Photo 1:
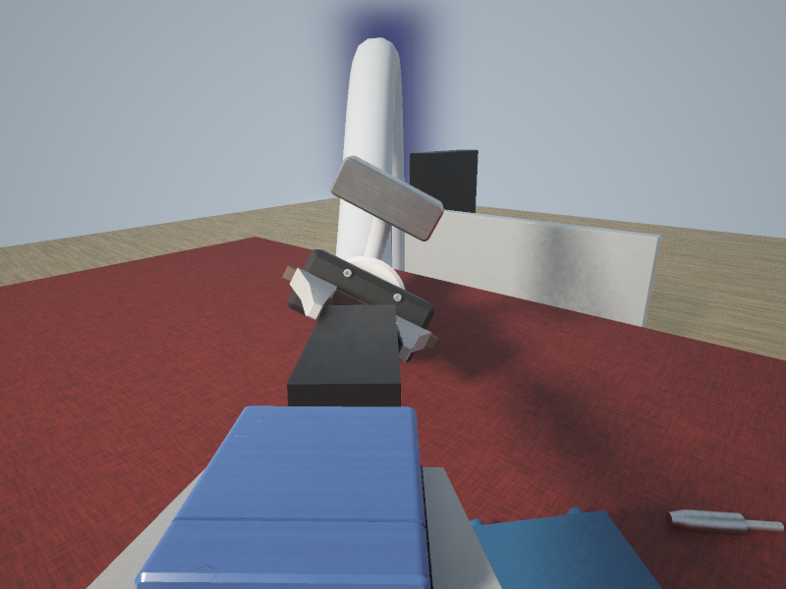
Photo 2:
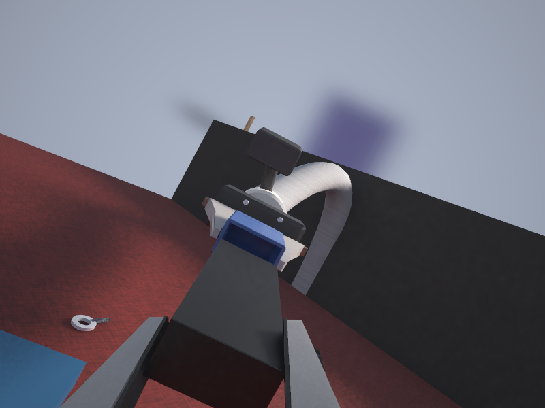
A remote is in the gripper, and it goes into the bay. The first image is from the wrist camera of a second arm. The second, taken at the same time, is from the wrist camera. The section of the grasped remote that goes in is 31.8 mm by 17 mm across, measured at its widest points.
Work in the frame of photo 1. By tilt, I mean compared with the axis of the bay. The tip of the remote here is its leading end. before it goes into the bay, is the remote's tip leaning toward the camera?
yes

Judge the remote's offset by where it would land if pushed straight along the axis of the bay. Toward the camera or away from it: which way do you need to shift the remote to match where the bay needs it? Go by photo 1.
Toward

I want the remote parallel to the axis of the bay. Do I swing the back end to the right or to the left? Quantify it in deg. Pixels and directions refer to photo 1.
1° right

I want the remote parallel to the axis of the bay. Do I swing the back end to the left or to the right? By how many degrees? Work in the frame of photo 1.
1° right

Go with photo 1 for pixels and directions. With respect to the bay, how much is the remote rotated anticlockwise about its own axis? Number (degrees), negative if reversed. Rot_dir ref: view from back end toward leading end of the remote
0

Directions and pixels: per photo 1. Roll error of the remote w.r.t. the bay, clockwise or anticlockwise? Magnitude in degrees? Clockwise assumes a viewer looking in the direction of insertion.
0°

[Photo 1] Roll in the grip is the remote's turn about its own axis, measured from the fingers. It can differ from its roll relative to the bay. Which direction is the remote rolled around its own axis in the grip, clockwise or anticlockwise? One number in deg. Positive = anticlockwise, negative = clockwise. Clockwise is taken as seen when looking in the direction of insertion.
-26
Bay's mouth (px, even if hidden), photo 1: (331, 452)
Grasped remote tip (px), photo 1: (344, 410)
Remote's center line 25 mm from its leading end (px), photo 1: (351, 375)
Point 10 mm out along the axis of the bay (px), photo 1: (336, 429)
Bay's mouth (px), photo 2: (248, 250)
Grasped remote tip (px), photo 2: (241, 266)
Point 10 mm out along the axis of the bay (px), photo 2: (247, 254)
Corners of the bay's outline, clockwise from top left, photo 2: (229, 222), (282, 248), (266, 277), (215, 251)
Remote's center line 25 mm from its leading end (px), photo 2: (237, 284)
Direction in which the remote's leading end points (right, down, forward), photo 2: [-0.02, -0.12, 0.99]
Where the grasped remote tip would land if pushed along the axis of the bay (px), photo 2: (245, 254)
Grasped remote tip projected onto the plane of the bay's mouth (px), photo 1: (332, 465)
